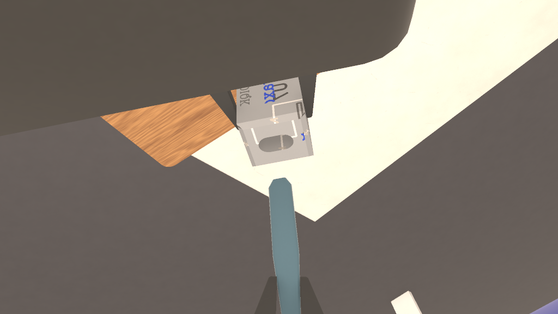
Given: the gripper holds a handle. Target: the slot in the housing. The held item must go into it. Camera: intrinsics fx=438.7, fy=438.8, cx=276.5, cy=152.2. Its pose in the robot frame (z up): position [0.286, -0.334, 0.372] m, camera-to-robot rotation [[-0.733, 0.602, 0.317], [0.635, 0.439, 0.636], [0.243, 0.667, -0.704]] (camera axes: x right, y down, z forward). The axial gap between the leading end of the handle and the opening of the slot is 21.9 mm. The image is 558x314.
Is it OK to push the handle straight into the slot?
Yes. It's lined up and straight, so slide it straight in.

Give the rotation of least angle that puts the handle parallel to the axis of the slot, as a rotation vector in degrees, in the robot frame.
[0, 0, 0]

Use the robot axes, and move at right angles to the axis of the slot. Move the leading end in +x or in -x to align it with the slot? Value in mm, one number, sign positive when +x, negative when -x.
0

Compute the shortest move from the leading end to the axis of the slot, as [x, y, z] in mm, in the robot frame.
[0.1, -0.2, 0.0]

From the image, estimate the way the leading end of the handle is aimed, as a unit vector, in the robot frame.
[-0.17, 0.08, -0.98]

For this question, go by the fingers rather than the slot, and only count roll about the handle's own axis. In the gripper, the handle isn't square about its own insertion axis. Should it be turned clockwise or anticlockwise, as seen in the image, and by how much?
clockwise, 11°

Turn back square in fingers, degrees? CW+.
+11°

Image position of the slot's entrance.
(276, 143)

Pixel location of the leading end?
(279, 179)

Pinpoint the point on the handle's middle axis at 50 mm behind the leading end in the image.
(289, 289)

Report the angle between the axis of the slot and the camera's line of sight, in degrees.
45 degrees

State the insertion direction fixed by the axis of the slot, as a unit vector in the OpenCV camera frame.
[-0.06, -0.72, 0.69]

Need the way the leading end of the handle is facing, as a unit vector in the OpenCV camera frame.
[-0.06, -0.72, 0.69]

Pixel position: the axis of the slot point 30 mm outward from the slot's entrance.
(280, 194)
